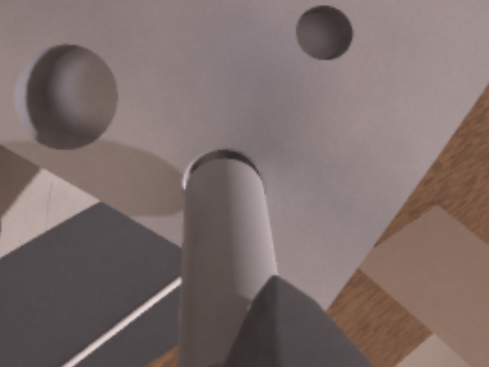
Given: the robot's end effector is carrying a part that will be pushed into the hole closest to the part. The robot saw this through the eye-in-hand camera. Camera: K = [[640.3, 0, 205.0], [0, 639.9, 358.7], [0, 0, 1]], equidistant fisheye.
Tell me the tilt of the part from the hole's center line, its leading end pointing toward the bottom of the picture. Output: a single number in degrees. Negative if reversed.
-16

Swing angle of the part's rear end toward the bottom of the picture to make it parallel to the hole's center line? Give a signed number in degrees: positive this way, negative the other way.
-16

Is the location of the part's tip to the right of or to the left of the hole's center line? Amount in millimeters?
1 mm right

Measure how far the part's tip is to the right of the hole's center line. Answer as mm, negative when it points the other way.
1

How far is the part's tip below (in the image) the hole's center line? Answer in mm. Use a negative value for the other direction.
-1

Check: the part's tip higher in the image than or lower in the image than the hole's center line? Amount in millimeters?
1 mm higher

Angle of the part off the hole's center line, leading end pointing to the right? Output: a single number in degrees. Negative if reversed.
-5

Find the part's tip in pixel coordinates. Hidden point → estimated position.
[224, 190]

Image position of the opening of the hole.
[223, 188]

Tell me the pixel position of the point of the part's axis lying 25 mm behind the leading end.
[226, 237]

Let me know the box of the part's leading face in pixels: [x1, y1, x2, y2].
[192, 162, 256, 217]

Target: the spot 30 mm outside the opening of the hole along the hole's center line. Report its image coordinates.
[216, 211]

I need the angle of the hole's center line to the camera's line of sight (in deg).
12

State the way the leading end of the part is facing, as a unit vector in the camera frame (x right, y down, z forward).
[0.00, -0.68, 0.73]

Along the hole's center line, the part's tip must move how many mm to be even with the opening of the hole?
Can't tell exactly when looking along the axis: roughly 0 to 15 mm. A look from the side would settle it.

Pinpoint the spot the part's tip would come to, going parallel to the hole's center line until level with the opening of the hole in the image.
[225, 185]

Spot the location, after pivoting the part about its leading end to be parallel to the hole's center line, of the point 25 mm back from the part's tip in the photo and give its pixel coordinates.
[218, 210]
